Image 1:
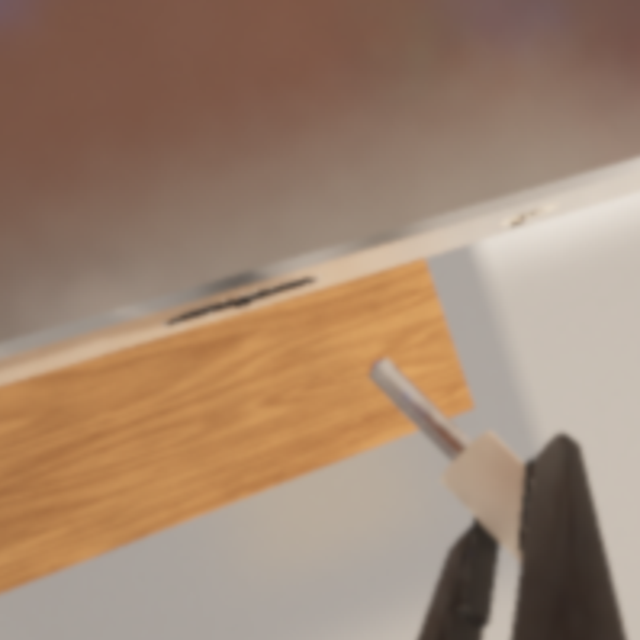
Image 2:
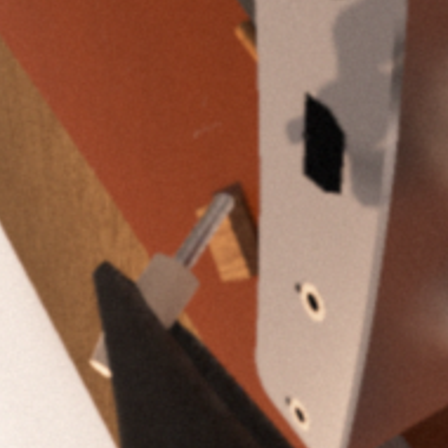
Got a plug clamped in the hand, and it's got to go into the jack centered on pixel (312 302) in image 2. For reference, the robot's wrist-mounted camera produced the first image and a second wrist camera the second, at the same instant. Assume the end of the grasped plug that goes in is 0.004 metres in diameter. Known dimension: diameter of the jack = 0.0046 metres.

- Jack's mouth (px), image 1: (529, 214)
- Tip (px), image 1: (376, 365)
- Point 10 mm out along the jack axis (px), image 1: (551, 290)
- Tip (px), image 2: (226, 197)
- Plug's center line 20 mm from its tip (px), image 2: (170, 279)
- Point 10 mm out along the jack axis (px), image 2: (273, 320)
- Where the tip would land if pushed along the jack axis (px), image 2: (278, 176)
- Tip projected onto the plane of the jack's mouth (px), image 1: (344, 278)

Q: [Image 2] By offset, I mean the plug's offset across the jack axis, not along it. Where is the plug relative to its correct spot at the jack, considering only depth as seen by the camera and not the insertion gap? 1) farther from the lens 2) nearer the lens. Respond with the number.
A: 2

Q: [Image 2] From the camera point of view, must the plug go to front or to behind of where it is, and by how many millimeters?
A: To behind, 8 mm

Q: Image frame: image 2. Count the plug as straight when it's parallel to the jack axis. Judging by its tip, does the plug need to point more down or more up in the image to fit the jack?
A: down

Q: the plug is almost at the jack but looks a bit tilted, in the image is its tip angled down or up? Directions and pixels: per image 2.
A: its tip is angled up.

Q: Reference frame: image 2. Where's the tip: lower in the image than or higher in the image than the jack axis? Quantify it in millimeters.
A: 26 mm higher

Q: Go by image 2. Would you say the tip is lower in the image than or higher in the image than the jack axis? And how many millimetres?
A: 26 mm higher

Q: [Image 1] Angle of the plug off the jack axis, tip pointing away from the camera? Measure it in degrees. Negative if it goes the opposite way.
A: 17

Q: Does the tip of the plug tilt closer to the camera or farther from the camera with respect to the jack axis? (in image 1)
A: Farther

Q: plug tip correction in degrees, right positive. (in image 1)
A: 26

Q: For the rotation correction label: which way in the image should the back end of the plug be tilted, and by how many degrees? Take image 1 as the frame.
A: Left, 26°
